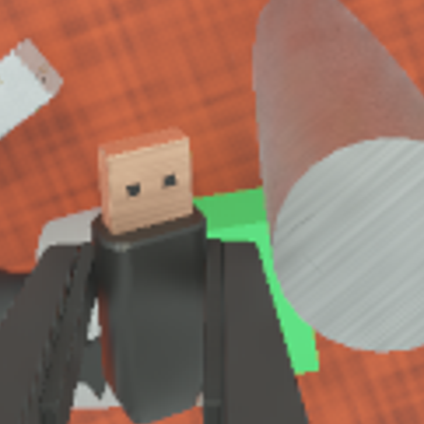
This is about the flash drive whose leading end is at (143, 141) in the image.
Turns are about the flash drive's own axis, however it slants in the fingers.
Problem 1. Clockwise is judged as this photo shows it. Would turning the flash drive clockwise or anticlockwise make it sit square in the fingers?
Clockwise
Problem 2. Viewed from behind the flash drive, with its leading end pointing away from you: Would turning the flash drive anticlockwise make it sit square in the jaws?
Yes
